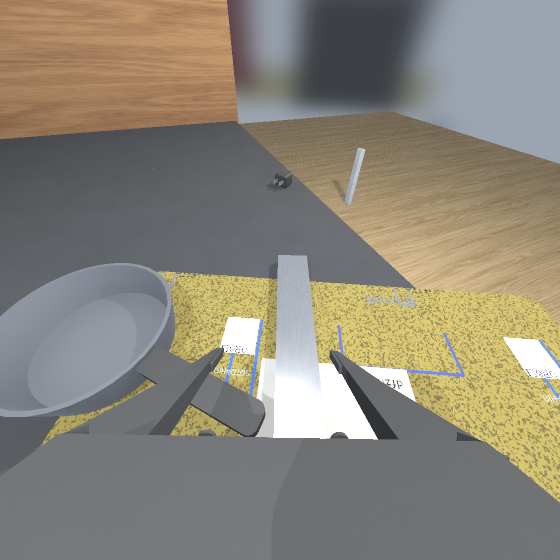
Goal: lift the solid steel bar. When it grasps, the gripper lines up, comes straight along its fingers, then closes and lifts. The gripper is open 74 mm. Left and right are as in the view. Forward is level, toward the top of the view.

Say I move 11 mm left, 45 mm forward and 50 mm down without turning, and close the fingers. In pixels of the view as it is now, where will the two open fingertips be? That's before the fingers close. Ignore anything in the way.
(229, 330) and (302, 331)

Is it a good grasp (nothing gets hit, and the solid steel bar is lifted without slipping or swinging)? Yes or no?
No
